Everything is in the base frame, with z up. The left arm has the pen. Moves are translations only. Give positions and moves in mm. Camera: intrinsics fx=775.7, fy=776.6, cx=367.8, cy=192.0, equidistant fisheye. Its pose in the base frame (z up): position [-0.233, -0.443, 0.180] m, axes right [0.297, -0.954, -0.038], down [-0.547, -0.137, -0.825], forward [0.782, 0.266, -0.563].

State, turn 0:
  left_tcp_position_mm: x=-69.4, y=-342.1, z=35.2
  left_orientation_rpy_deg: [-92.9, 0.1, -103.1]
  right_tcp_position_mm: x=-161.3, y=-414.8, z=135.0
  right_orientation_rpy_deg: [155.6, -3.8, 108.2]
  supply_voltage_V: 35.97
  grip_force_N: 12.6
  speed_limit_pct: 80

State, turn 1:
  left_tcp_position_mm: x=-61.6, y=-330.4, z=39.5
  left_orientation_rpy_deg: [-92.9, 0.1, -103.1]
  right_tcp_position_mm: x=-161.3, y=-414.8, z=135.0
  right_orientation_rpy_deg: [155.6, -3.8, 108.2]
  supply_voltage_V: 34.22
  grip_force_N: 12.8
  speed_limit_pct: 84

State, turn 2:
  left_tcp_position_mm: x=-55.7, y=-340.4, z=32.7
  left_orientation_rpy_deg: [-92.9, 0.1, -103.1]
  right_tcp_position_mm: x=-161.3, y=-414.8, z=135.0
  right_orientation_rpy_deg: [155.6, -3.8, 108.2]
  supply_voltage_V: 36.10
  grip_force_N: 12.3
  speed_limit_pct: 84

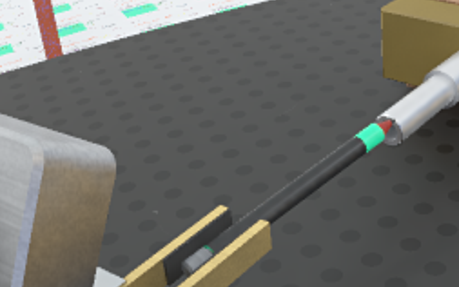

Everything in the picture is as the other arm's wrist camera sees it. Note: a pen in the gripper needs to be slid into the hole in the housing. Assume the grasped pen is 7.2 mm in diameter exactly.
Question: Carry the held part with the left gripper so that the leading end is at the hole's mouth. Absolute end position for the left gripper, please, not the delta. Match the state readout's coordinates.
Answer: x=-53.7, y=-337.2, z=26.4

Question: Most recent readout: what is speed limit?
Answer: 84%
